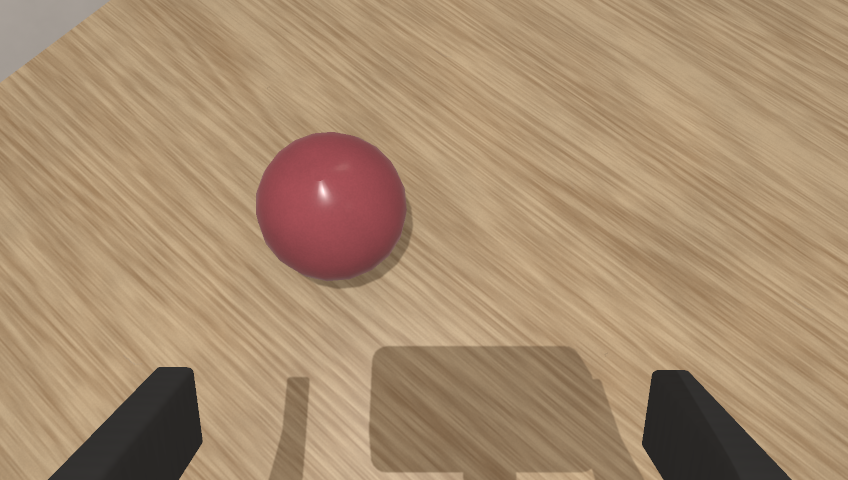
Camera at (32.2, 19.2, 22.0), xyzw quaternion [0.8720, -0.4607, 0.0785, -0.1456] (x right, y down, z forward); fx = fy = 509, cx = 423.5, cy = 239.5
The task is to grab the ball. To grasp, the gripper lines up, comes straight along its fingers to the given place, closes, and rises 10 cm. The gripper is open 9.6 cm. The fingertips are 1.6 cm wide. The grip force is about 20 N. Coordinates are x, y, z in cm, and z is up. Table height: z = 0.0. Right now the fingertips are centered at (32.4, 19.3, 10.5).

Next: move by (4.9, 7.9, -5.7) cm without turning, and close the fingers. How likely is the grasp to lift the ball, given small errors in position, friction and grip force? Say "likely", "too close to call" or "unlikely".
too close to call
